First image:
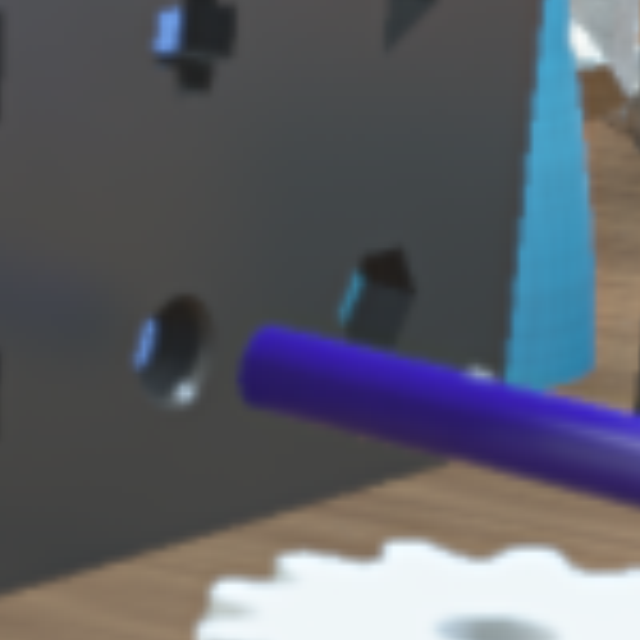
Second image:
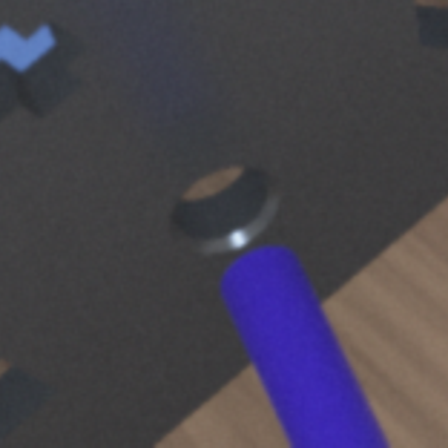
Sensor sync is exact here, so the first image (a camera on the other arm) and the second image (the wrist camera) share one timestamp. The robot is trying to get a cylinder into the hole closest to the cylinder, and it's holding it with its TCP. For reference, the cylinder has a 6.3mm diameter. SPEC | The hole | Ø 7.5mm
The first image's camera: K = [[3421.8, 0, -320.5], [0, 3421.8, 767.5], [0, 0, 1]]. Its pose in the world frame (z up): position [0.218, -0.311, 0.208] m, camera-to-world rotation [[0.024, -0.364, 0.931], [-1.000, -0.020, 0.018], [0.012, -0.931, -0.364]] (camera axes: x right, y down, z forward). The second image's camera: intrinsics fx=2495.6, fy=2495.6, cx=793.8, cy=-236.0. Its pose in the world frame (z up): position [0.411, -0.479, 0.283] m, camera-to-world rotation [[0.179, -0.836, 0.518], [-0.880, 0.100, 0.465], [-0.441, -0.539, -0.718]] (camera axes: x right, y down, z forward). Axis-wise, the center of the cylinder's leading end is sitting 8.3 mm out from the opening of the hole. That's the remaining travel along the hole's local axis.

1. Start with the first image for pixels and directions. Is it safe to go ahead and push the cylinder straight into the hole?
Yes. It's lined up and straight, so push it straight in.
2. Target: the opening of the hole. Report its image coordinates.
(176, 352)
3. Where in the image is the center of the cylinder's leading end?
(265, 368)
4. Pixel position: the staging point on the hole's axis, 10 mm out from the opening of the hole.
(278, 378)
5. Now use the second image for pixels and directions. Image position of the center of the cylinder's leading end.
(260, 277)
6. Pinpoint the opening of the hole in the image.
(225, 210)
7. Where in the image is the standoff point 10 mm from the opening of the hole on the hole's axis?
(266, 298)
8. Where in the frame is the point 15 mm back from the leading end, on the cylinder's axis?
(327, 419)
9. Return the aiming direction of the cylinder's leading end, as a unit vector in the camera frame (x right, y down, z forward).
[-0.47, -0.54, 0.69]
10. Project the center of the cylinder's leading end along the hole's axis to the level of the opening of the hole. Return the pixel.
(226, 205)
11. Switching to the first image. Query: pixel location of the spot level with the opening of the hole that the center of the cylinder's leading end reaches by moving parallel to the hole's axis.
(180, 346)
